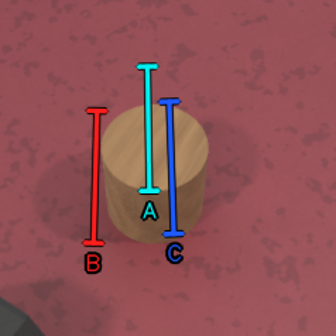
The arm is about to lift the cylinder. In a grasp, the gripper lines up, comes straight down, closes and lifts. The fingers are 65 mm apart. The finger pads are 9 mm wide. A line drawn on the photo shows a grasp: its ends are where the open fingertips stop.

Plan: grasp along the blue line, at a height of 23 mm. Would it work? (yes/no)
yes
